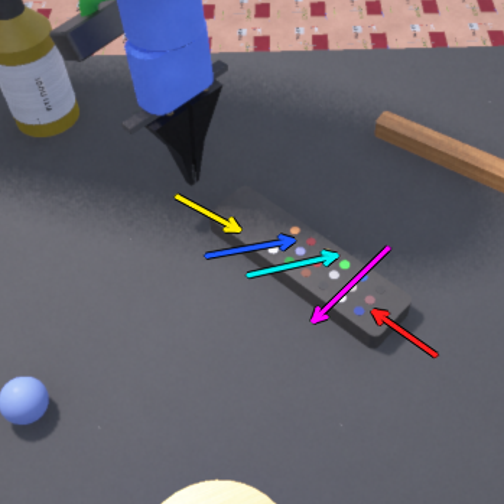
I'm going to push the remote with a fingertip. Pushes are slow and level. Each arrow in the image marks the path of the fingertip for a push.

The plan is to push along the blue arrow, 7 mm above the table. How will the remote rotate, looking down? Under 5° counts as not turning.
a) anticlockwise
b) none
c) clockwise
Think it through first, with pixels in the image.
The push goes from (206, 255) to (292, 240).
In the image, it goes mostly right.
The center of mass is at (304, 261).
The push's line passes above the center of mass.
Pushing right, above the center of mass, turns it clockwise.
Answer: c
